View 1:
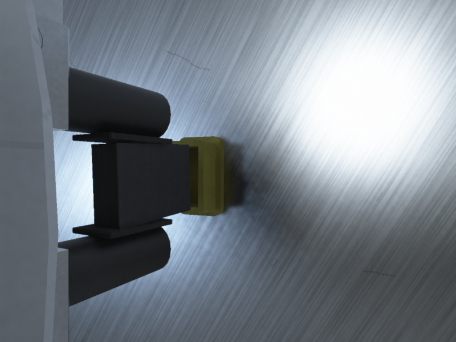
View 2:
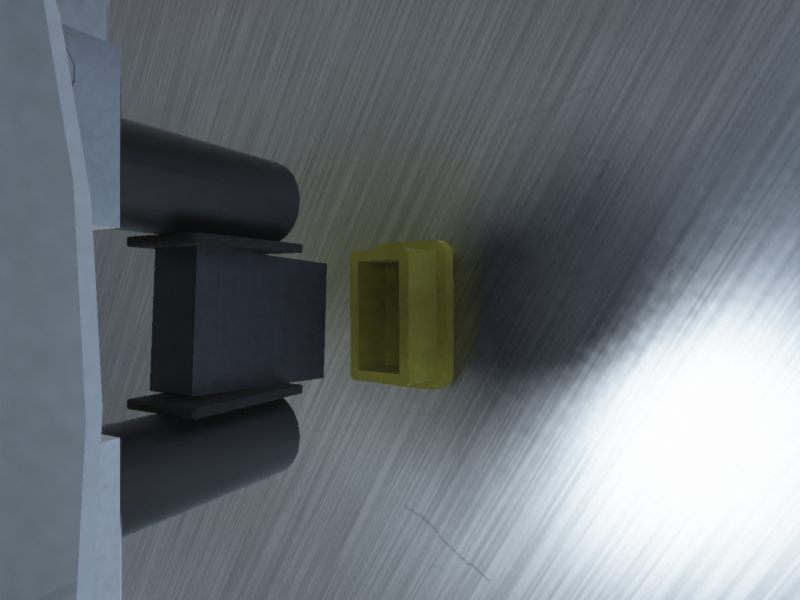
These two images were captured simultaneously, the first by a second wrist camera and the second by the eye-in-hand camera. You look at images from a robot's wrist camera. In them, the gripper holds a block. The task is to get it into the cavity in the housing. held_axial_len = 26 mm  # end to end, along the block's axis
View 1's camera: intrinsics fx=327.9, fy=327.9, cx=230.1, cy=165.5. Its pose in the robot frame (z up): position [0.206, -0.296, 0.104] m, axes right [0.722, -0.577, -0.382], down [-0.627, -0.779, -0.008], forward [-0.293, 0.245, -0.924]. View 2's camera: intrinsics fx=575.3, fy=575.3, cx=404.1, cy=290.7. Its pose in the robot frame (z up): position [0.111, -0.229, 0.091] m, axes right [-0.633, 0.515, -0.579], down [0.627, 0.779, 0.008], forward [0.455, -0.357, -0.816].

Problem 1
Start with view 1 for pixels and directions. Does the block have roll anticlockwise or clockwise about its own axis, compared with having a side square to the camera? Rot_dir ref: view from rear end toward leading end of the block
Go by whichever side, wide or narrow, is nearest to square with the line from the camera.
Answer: Clockwise
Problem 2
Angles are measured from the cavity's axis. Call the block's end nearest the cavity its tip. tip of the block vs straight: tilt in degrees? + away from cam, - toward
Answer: -5.8°
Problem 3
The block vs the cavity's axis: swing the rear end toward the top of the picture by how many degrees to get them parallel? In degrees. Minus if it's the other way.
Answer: 2.7
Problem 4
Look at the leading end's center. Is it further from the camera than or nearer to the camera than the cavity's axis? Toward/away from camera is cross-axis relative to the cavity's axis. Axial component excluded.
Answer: Nearer
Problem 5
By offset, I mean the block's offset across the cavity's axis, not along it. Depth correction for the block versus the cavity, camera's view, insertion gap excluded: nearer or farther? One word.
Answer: farther
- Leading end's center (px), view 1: (178, 177)
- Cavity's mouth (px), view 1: (185, 176)
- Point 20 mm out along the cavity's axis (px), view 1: (147, 178)
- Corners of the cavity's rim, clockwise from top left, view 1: (173, 146), (198, 146), (198, 207), (173, 206)
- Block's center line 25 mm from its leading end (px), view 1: (108, 185)
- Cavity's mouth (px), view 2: (378, 316)
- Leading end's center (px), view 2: (307, 319)
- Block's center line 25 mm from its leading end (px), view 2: (178, 319)
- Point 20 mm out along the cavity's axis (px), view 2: (294, 322)
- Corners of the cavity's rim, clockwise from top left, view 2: (358, 261), (399, 259), (399, 374), (358, 370)
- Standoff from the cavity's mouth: 12.4 mm
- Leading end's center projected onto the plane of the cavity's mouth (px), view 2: (356, 316)
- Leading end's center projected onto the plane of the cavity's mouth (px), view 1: (199, 176)
